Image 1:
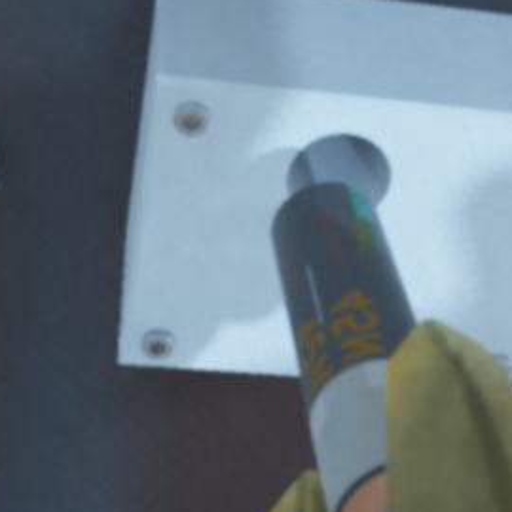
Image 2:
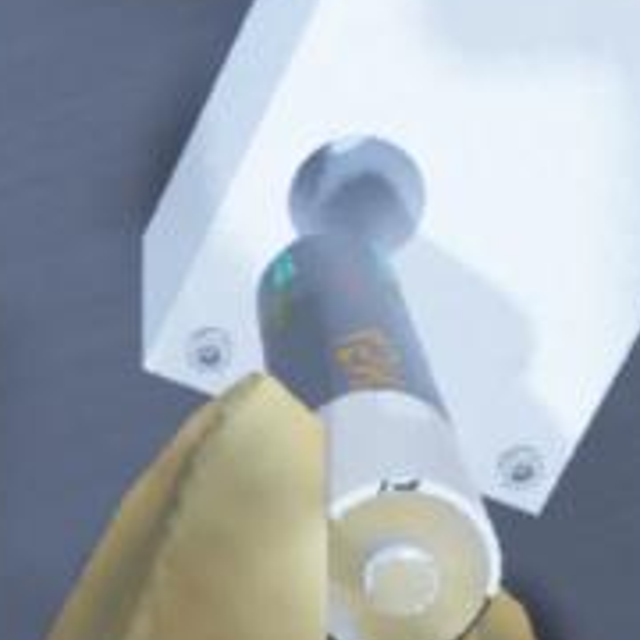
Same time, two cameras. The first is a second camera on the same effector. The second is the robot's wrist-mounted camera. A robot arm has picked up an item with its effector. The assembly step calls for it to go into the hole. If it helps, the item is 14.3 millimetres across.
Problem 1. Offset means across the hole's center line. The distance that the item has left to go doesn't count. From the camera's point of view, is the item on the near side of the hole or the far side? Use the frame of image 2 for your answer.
The far side.

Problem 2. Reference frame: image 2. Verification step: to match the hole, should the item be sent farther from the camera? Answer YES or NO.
NO

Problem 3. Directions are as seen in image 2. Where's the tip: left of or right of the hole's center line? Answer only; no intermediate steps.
left

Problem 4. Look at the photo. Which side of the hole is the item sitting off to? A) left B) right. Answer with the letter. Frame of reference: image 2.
A

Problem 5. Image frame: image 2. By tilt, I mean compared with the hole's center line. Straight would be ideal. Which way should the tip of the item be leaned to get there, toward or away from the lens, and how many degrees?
Toward the lens, 3°

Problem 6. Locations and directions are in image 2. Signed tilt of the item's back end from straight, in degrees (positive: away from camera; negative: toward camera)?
-3°
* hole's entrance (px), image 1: (339, 179)
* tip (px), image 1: (324, 227)
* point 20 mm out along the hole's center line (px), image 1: (356, 260)
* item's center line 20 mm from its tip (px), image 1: (351, 322)
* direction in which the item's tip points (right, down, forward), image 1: [-0.17, -0.44, 0.88]
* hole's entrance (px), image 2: (357, 200)
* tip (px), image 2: (327, 298)
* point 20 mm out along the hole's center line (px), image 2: (381, 278)
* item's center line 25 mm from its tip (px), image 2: (357, 412)
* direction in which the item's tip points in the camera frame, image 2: [-0.10, -0.23, 0.97]
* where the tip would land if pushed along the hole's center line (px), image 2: (310, 225)
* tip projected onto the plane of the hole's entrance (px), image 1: (311, 155)
